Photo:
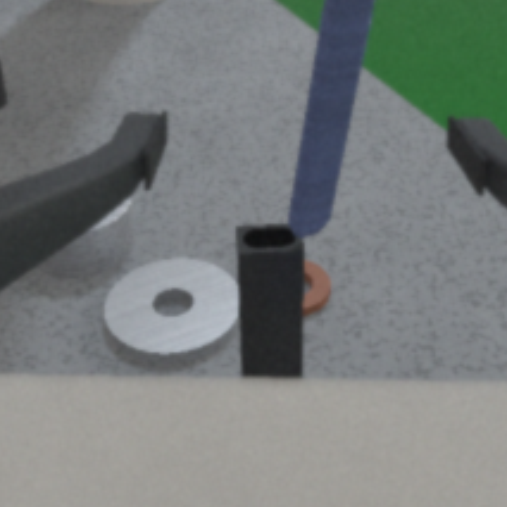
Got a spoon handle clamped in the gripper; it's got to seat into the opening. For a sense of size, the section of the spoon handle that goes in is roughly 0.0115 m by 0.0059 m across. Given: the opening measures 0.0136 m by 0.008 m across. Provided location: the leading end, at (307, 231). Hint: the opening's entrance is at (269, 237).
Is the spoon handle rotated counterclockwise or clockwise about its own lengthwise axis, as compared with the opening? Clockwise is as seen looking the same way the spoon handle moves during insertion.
Counterclockwise

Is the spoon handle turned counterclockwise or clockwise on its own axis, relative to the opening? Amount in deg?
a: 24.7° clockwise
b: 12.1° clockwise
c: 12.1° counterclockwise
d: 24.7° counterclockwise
d

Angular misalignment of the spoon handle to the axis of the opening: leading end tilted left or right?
Left

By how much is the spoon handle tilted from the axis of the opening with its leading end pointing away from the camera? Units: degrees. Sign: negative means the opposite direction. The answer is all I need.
3.6

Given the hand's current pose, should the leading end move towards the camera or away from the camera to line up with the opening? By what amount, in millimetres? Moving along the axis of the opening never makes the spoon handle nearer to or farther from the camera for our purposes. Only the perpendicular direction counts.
Away, 1 mm

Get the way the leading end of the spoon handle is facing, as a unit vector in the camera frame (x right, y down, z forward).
[-0.11, 0.84, 0.54]

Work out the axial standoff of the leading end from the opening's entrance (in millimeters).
3 mm

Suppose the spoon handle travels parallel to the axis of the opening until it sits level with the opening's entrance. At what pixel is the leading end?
(306, 241)

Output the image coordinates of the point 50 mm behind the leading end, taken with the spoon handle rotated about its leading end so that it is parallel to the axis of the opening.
(310, 44)

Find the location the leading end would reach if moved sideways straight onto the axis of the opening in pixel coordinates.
(269, 227)
